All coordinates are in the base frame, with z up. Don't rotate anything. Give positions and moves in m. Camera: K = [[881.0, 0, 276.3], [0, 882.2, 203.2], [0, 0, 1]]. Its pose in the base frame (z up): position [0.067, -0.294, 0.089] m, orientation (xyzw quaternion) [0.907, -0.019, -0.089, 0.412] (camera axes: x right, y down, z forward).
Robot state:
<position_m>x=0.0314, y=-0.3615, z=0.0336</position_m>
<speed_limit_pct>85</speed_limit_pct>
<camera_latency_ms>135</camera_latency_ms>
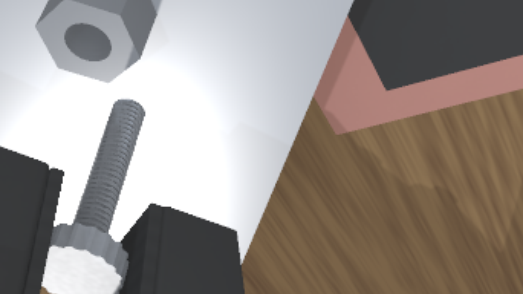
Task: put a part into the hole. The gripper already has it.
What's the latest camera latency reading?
135 ms
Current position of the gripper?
x=0.0314, y=-0.3615, z=0.0336
